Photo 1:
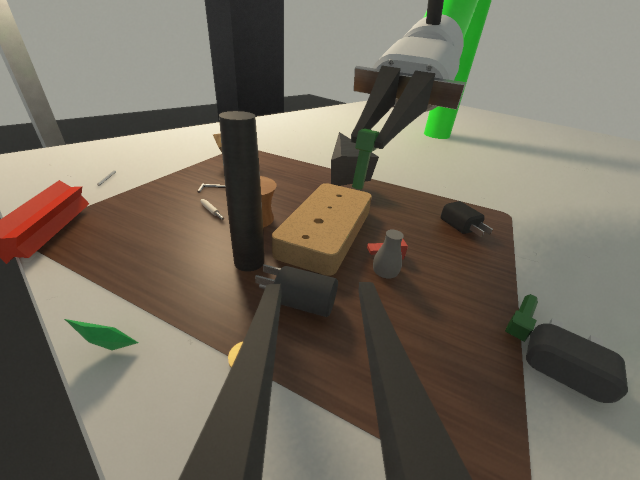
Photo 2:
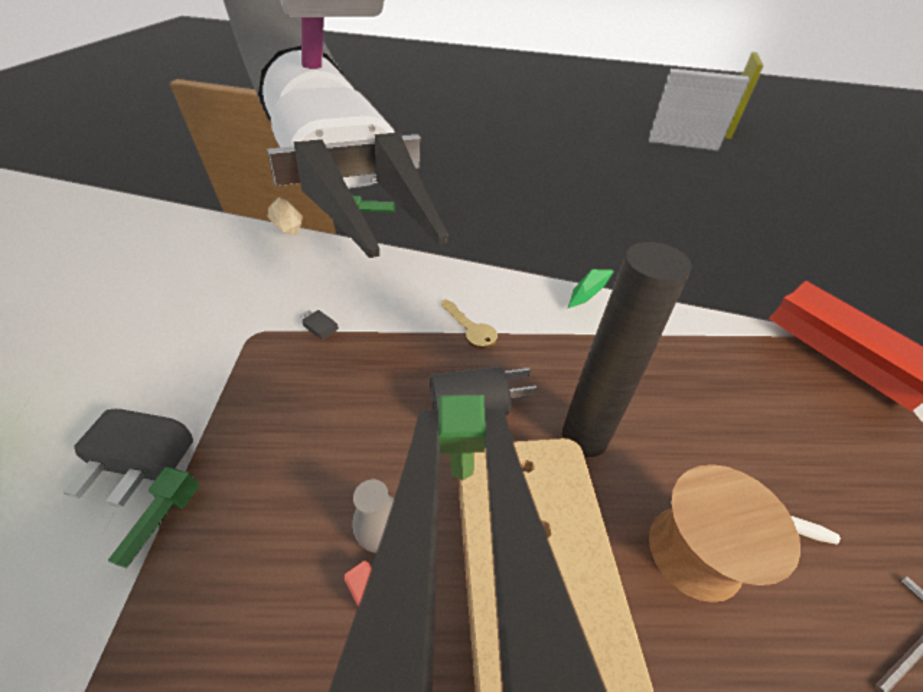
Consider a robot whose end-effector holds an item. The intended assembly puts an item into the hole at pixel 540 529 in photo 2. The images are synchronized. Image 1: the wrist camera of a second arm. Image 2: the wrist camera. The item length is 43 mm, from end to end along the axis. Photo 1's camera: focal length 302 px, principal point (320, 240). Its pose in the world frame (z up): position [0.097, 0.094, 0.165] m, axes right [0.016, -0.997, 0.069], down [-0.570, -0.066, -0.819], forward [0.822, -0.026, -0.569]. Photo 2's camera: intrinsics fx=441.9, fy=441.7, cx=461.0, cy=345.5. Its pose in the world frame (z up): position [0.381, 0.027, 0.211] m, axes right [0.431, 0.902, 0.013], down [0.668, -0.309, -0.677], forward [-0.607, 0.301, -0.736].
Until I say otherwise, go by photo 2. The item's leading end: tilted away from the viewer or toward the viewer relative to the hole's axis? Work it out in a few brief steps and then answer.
Leading end at (462, 468)
30 mm back along its center line: (461, 433)
If it were straight, that would be at (464, 421)
The difference has a component of 11.2 px toward the viewer
At about 2.87 px/mm, that's 11.2 / 2.87 = 3.9 mm
Its top leans asin(3.9 / 30) = 7° that way, so its leading end points away from the viewer
So: away

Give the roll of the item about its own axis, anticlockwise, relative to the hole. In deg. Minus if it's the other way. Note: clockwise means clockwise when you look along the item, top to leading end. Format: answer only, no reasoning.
-4
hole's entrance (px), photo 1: (318, 221)
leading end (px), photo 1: (357, 187)
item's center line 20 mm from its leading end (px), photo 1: (362, 162)
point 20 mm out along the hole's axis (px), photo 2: (547, 510)
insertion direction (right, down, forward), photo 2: [-0.01, 0.68, 0.74]
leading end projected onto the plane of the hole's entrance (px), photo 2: (461, 517)
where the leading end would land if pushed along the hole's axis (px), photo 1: (350, 234)
